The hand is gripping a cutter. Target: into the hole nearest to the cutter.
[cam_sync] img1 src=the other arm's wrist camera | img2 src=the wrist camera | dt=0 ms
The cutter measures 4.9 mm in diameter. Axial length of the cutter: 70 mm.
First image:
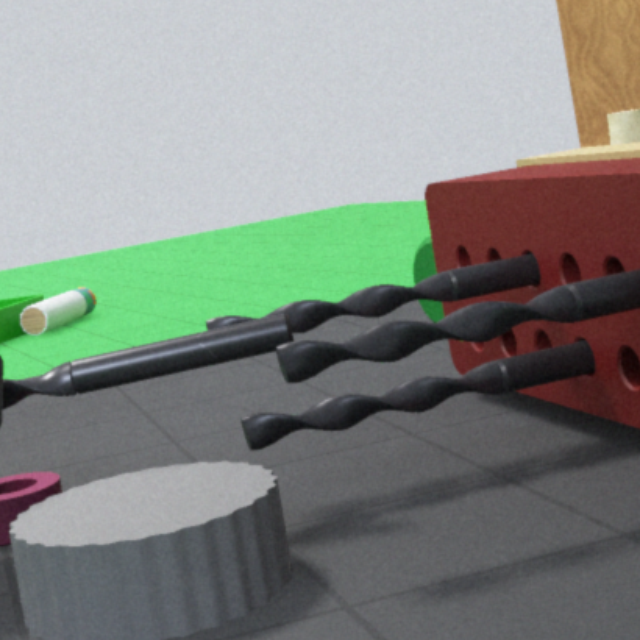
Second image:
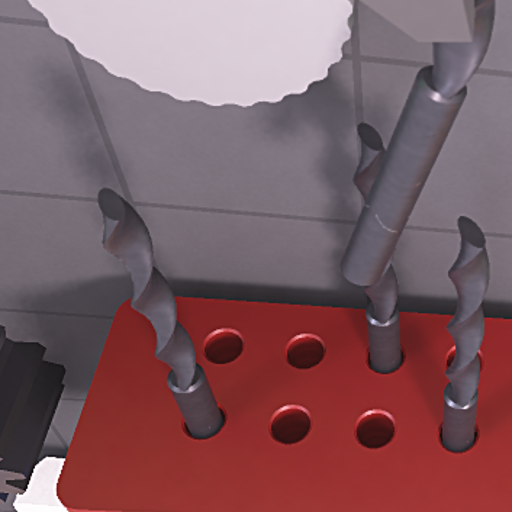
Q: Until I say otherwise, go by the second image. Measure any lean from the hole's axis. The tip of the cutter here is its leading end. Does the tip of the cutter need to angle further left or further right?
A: Further right

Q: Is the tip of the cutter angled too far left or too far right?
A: Too far left

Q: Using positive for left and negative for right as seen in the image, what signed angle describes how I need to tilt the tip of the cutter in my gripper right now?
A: -16.9°
